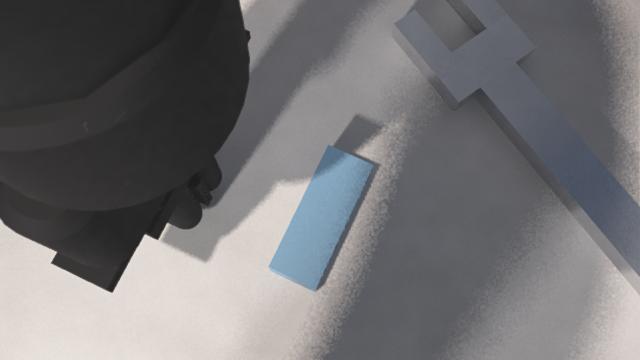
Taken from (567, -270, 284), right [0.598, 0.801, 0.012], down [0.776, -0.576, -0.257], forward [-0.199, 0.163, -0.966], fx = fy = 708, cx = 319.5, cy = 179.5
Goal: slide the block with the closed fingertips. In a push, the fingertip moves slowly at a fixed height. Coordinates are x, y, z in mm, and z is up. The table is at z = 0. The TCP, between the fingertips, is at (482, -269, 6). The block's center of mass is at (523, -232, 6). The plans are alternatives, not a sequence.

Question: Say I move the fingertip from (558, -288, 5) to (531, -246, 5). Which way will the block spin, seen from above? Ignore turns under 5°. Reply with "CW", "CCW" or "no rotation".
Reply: no rotation

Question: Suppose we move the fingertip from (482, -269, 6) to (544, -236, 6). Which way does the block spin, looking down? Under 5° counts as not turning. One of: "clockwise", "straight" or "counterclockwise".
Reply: counterclockwise

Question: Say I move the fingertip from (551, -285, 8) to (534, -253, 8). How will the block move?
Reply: It slides along with almost no turn.
